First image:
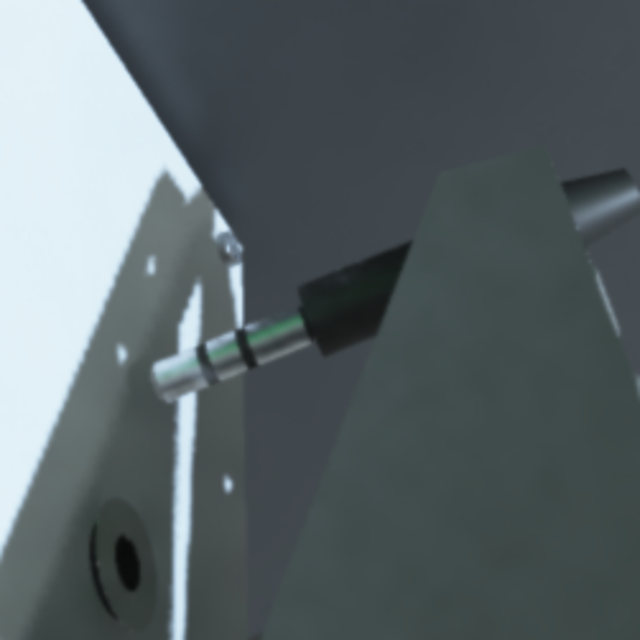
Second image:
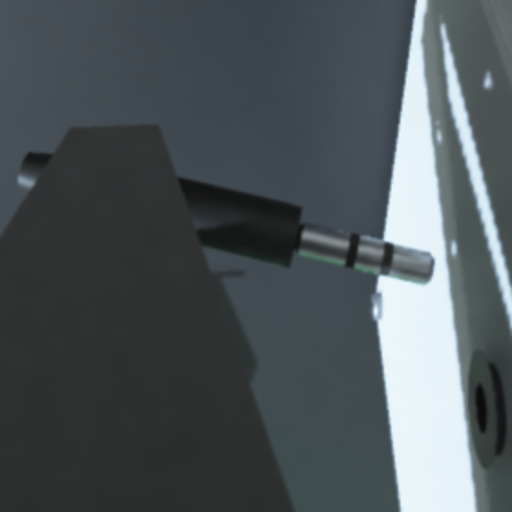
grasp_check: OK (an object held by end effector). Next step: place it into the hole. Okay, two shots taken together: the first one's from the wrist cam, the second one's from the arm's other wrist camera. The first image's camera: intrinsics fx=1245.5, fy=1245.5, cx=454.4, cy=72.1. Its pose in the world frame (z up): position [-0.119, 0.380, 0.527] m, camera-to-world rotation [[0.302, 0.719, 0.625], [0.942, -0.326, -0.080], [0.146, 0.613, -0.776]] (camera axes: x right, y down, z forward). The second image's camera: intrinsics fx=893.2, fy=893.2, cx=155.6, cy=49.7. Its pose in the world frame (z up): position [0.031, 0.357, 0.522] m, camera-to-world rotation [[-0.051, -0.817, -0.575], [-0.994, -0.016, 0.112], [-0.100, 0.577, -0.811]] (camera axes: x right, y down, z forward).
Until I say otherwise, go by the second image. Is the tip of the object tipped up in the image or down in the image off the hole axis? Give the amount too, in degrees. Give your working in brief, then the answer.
Tip at (432, 270)
30 mm back along its center line: (151, 201)
If it were straight, that would be at (141, 257)
The difference has a component of 57.7 px up in the image
At about 9.46 px/mm, that's 57.7 / 9.46 = 6.1 mm
Its rear end leans asin(6.1 / 30) = 12° that way, so its tip points down in the image
So: Down, 12°
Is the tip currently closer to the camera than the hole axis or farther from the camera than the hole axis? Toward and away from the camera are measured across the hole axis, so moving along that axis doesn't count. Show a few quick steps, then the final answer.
The second image: tip at (432, 270), hole at (481, 407)
The first image: tip at (155, 385), hole at (127, 563)
Let g be the gap along the axis, d the offset away from the second image's camera, and s the offset downward in the second image
s ≈ -12.2 mm
In the second image it looks 3.8 mm out along the axis: 0.97 g + 0.23 d + 0.02 s = 3.8
In the first image it looks -13.1 mm across the axis (down is positive): -0.95 d + 0.3 s = -13.1
Solving: g = 1.8 mm, d = 9.9 mm
So: Farther
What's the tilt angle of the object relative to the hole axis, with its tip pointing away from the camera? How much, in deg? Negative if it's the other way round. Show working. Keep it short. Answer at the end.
If it were straight, the object would be seen about 79° from end-on
It's seen about 82° from end-on
Its rear end leans 82 - 79 = 3° farther from the camera, so its tip points closer to the camera
So: -3
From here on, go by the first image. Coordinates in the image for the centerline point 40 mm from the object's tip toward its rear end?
(584, 210)
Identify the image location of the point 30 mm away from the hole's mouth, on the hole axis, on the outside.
(502, 443)
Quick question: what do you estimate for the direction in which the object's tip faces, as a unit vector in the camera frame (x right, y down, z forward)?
[-0.93, 0.36, -0.12]
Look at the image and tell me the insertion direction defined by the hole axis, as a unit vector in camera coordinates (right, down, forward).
[-0.94, 0.33, 0.08]
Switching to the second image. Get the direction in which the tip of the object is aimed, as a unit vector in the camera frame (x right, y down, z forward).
[0.96, 0.20, -0.20]
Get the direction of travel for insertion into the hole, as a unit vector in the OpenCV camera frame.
[0.99, 0.02, -0.11]
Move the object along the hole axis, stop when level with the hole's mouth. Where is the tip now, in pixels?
(450, 270)
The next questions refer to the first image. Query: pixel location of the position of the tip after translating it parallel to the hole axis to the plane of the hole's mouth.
(135, 391)
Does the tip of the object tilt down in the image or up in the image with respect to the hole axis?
Down
